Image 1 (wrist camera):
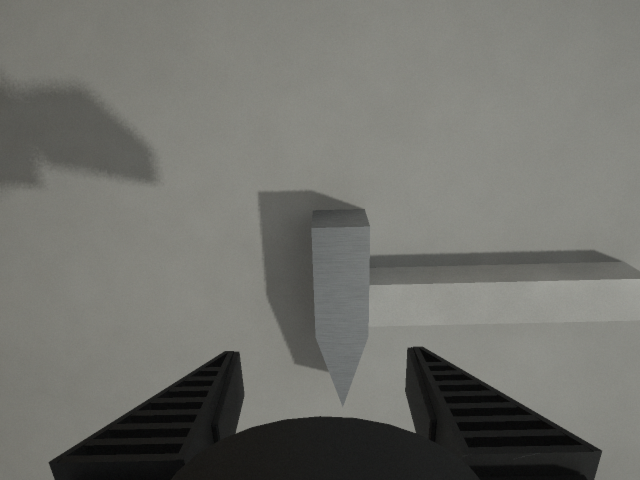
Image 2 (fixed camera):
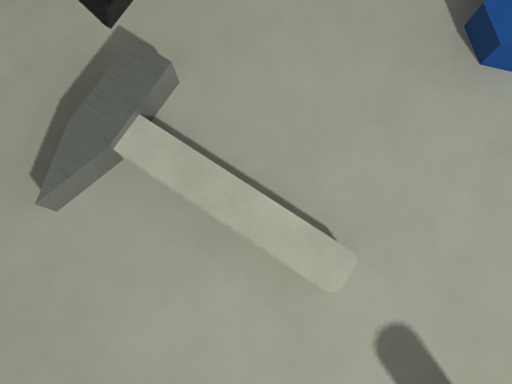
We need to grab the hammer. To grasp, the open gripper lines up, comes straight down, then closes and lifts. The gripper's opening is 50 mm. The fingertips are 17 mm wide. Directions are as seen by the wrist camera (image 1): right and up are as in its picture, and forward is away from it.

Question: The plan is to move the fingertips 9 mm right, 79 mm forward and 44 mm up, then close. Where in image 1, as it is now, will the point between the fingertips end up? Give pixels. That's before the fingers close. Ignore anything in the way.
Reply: [339, 231]

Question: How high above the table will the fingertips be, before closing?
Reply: 16 mm

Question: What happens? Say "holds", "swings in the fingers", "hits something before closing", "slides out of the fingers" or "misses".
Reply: holds
